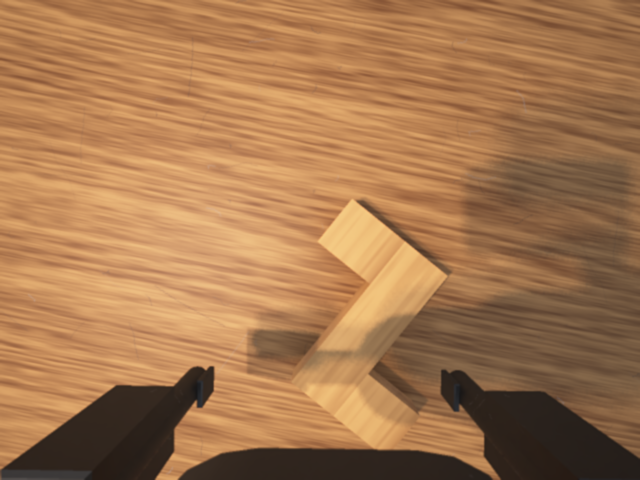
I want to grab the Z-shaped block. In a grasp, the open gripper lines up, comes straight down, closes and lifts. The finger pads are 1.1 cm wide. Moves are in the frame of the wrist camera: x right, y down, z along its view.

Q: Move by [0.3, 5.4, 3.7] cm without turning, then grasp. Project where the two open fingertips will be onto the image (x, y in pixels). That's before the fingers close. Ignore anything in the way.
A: [242, 447] and [420, 450]

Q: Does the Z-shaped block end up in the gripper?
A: No

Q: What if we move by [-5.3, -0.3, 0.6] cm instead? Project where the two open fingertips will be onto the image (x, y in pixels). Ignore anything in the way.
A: [102, 366] and [318, 369]

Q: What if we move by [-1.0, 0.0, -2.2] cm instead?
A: [166, 404] and [434, 408]

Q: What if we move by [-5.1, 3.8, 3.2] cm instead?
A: [138, 422] and [321, 425]

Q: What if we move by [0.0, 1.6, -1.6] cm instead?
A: [200, 437] and [456, 441]

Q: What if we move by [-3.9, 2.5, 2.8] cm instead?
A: [158, 402] and [346, 405]

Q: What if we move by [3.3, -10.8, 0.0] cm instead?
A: [290, 128] and [516, 131]
